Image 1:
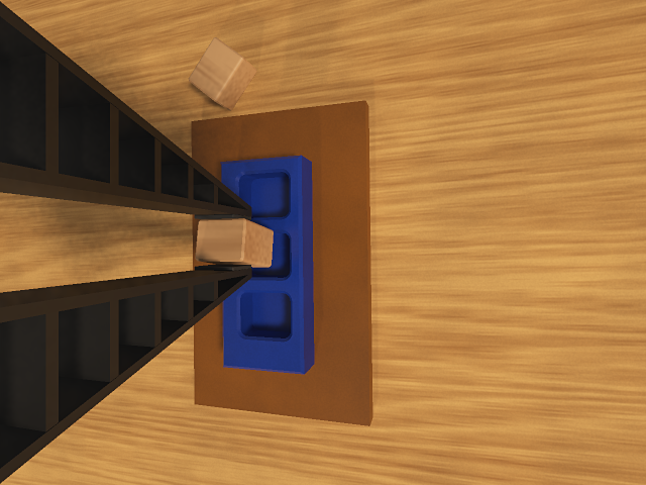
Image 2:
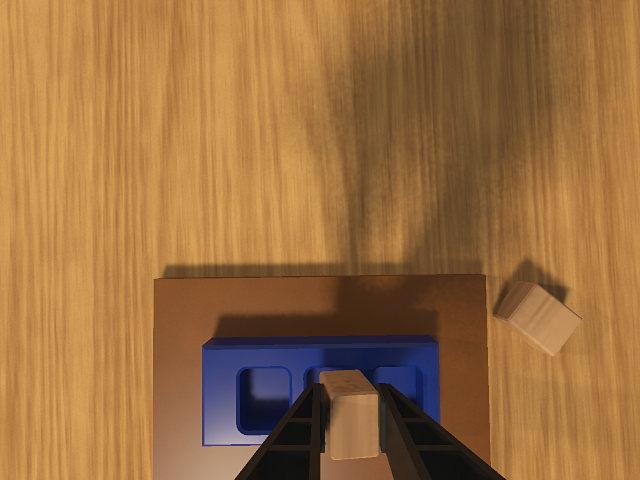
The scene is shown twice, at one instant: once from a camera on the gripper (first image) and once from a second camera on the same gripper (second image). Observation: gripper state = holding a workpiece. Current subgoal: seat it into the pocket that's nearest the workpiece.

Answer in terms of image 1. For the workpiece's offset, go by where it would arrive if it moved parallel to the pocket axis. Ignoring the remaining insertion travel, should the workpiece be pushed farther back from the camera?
No.
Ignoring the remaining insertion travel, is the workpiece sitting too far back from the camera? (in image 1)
Yes.
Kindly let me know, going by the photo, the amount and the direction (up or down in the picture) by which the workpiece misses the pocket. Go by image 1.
Up, 3 mm
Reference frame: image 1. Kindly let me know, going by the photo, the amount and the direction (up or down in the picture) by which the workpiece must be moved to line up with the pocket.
Down, 3 mm
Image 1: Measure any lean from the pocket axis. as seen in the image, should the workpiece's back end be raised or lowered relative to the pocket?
it should be lowered.
